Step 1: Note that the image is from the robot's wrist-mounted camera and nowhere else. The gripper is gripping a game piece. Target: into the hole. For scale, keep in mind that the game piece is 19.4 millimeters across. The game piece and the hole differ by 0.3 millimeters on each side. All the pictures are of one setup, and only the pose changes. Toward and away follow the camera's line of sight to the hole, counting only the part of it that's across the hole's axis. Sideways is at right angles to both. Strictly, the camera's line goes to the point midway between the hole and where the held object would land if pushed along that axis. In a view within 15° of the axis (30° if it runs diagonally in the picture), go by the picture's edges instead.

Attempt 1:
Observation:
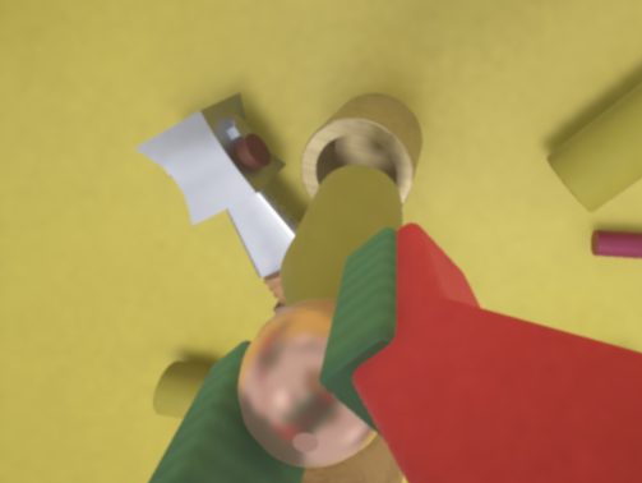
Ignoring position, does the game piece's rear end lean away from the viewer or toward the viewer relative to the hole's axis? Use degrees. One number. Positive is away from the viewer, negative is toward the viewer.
-7
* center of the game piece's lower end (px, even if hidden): [358, 205]
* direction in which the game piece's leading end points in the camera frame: [-0.02, -0.34, 0.94]

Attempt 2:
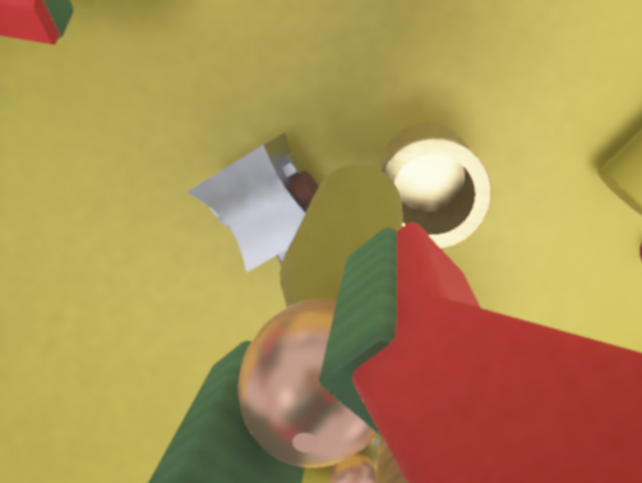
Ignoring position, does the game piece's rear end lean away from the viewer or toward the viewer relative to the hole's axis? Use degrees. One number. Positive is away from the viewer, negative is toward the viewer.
4
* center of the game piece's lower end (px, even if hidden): [358, 205]
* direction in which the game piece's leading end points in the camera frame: [-0.02, -0.34, 0.94]

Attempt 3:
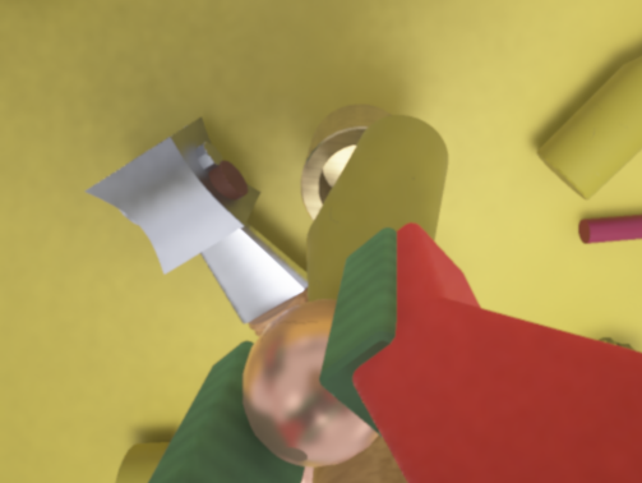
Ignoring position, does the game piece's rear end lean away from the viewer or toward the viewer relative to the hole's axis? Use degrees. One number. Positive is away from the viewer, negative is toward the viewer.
9
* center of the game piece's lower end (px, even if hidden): [403, 156]
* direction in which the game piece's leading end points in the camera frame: [0.16, -0.54, 0.83]

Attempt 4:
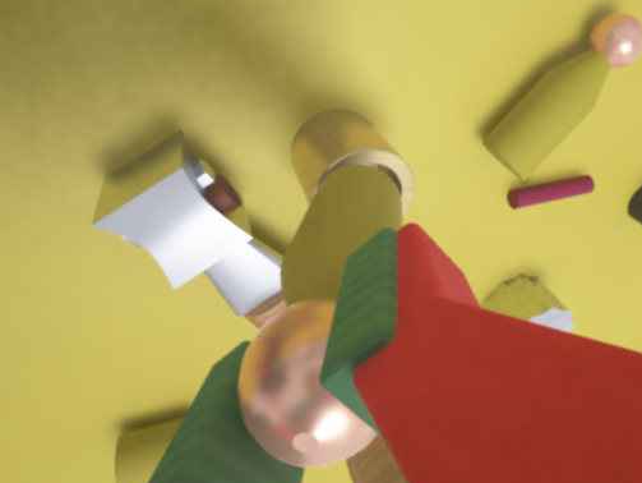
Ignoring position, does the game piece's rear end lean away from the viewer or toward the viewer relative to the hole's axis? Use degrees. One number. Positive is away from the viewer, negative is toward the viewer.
-20
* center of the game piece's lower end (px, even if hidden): [358, 205]
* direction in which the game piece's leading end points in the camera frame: [-0.02, -0.34, 0.94]

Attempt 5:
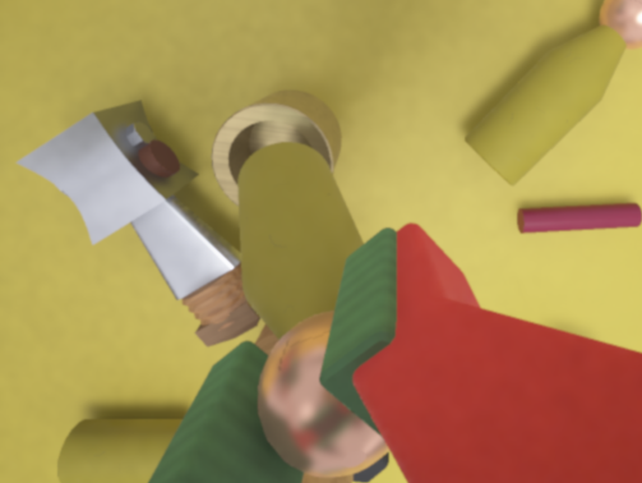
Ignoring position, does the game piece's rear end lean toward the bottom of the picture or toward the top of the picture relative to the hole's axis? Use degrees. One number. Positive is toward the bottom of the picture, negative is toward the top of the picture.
10
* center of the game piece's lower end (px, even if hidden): [286, 183]
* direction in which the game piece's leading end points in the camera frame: [-0.33, -0.46, 0.82]

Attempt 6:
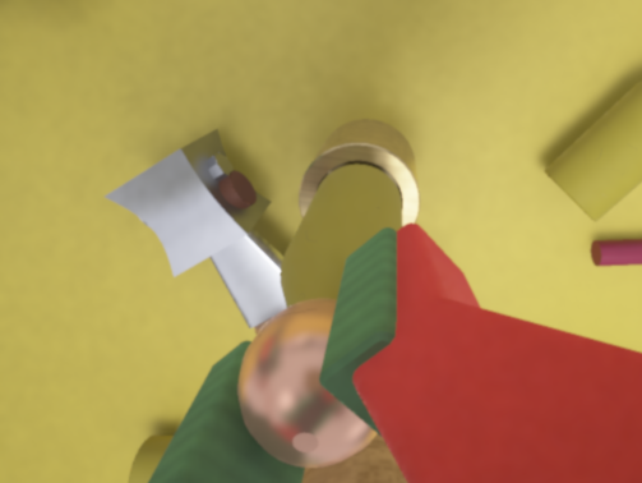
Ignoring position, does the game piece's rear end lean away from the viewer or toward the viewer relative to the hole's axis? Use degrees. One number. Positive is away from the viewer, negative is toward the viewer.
0
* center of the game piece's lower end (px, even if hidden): [358, 205]
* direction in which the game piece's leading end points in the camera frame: [-0.02, -0.34, 0.94]

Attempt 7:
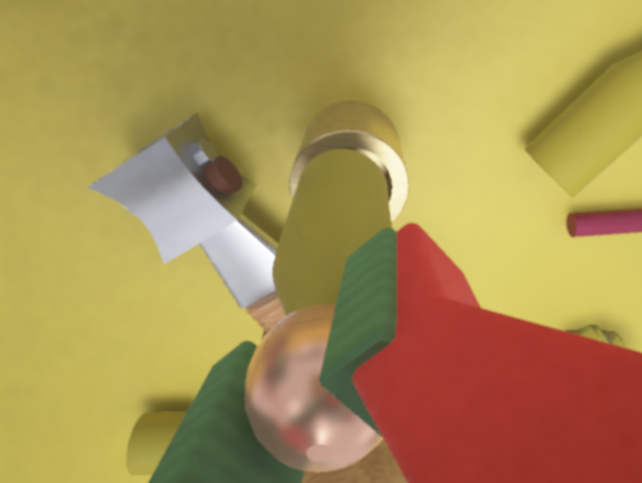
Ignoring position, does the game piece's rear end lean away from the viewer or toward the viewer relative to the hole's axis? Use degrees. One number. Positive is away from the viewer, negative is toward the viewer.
0
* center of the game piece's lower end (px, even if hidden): [343, 190]
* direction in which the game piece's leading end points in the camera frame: [-0.09, -0.42, 0.91]

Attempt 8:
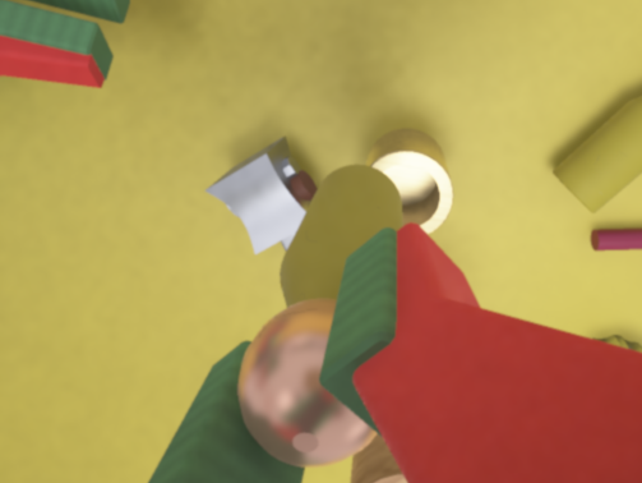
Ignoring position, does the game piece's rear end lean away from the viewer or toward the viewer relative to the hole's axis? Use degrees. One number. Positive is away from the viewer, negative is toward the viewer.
-1
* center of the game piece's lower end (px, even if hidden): [358, 205]
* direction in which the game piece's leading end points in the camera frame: [-0.02, -0.34, 0.94]
